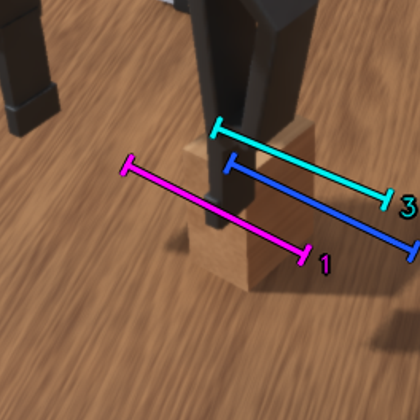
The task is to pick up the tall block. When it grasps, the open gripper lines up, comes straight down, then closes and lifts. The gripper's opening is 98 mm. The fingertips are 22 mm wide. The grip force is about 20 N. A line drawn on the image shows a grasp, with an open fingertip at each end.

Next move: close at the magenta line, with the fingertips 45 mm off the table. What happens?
It's held firmly, and lifts cleanly.
